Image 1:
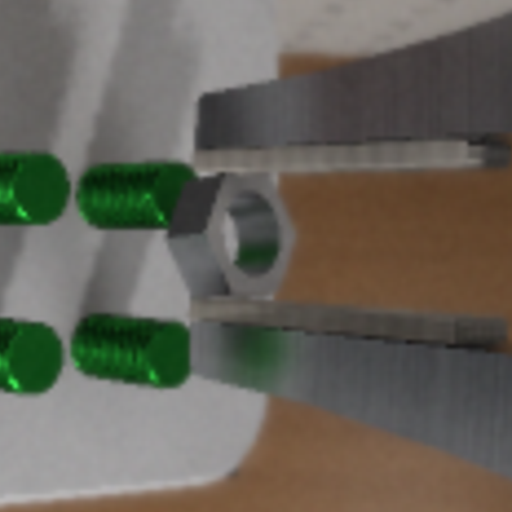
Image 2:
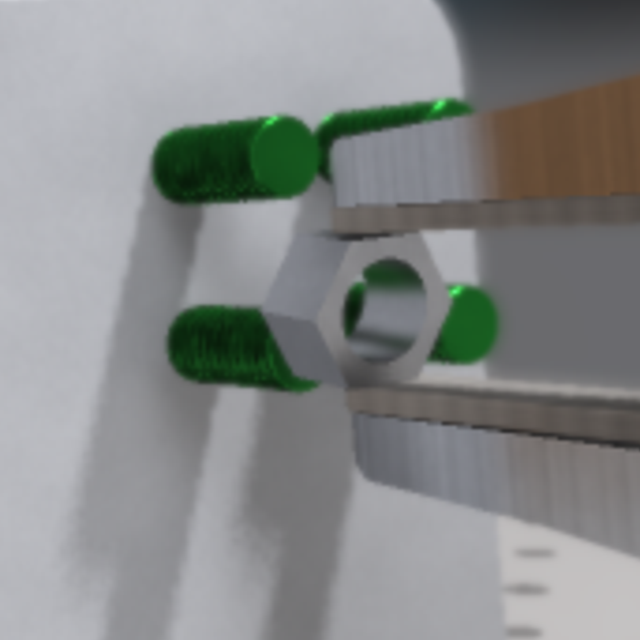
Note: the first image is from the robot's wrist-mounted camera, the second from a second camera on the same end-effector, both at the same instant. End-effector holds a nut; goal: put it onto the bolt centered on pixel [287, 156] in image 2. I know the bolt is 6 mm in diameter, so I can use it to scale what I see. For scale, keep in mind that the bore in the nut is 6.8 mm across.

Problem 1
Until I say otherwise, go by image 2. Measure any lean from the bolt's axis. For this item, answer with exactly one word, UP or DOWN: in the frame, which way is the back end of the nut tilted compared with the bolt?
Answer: DOWN
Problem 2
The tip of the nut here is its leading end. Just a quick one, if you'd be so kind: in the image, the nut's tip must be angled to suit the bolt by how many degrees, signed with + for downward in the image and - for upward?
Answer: +7.1°
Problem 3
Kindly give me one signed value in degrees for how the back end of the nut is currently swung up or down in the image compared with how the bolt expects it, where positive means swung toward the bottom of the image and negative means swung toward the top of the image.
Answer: +7.1°
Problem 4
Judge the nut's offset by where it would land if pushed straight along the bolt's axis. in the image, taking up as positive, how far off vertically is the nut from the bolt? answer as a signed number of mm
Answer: -9.8 mm
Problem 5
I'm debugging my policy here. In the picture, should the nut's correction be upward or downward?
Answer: Upward
